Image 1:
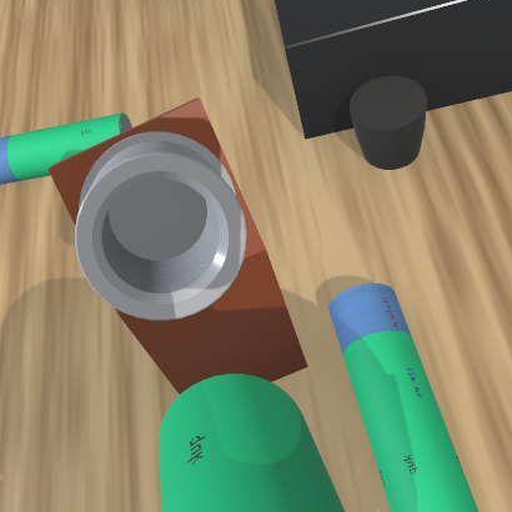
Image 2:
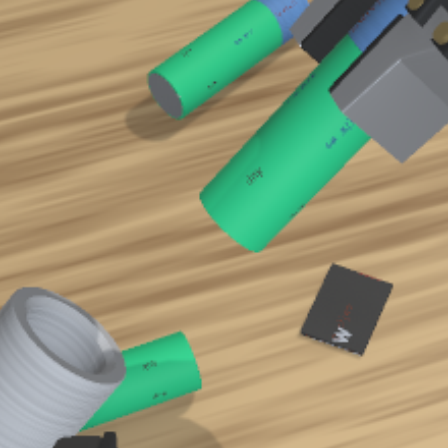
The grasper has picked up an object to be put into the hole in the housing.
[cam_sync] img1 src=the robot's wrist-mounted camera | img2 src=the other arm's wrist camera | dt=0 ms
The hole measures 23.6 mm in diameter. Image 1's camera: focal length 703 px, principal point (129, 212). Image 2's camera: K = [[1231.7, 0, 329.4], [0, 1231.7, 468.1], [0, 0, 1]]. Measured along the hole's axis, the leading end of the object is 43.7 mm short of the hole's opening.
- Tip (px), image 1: (232, 440)
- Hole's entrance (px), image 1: (160, 238)
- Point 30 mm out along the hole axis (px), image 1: (164, 279)
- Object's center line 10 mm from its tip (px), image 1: (242, 483)
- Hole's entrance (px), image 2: (70, 335)
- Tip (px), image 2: (229, 222)
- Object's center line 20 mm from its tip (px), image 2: (284, 165)
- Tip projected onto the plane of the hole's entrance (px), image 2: (126, 342)
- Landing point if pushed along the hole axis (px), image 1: (206, 333)
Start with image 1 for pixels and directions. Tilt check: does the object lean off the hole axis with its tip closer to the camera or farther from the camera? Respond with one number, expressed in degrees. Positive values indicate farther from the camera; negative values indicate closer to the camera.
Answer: -4
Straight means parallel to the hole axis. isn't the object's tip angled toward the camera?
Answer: yes
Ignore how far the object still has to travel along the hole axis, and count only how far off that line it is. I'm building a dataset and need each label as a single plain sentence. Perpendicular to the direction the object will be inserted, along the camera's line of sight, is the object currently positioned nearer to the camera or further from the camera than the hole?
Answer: It is positioned further from the camera.
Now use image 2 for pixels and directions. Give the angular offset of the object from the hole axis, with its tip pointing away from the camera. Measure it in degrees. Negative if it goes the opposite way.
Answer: -2
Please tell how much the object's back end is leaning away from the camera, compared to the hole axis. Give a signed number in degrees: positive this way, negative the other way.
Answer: +2
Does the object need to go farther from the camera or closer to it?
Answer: Closer to the camera, by 18.2 mm.
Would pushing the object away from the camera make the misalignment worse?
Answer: Yes
